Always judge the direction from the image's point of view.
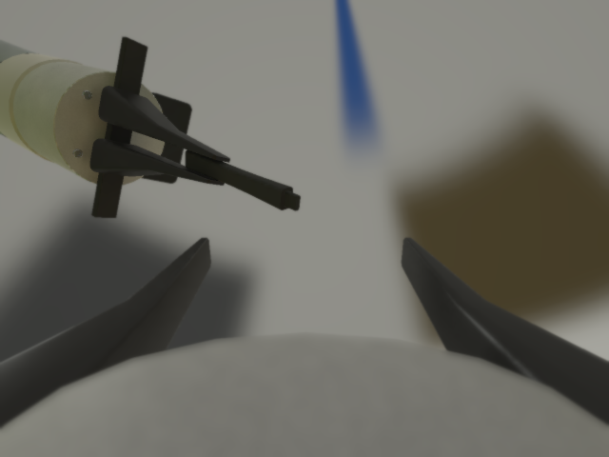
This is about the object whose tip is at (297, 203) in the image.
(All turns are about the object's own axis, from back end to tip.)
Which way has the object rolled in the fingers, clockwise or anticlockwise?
anticlockwise

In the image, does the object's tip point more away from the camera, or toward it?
toward
